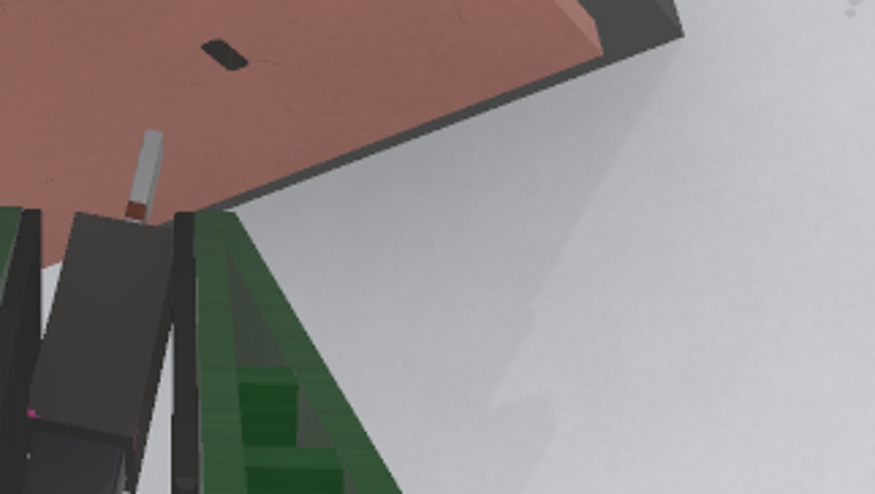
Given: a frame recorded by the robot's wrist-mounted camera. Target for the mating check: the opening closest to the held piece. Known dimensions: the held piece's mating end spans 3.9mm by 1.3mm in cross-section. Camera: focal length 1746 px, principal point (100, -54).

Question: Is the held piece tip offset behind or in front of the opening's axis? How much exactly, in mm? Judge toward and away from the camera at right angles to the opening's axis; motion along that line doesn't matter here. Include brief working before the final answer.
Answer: Tip at (154, 143), opening at (225, 55)
Gap along the axis ≈ 6.3 mm
Pushed straight in, it lands at (149, 72)
Its miss has a component of 10.9 px away from the viewer
Scale that way ≈ 7.52 px/mm
Offset = 10.9 / 7.52 = 1.4 mm
Answer: 1.4 mm behind
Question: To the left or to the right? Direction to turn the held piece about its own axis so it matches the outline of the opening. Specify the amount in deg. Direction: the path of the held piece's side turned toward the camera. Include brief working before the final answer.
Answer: Across its tip, its midline runs from (145, 141) to (163, 144)
Matched to the opening, that would run from (147, 144) to (161, 141)
So it's rolled about 35° to the right
Answer: 35 deg left
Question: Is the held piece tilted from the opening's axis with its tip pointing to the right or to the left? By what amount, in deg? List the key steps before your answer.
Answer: Tip at (154, 143)
20 mm back along its center line: (94, 400)
If it were straight, that would be at (171, 402)
The difference has a component of 77.0 px to the left
At about 15.09 px/mm, that's 77.0 / 15.09 = 5.1 mm
Its rear end leans asin(5.1 / 20) = 15° that way, so its tip points to the right
Answer: 15 deg right
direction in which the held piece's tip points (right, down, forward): [0.22, -0.79, 0.57]
